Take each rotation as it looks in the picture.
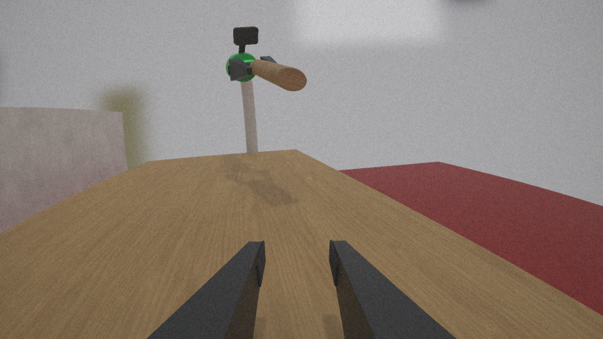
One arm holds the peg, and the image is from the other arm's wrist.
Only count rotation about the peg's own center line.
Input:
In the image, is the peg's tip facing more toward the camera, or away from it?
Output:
toward
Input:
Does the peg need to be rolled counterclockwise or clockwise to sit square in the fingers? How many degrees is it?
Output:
19° counterclockwise
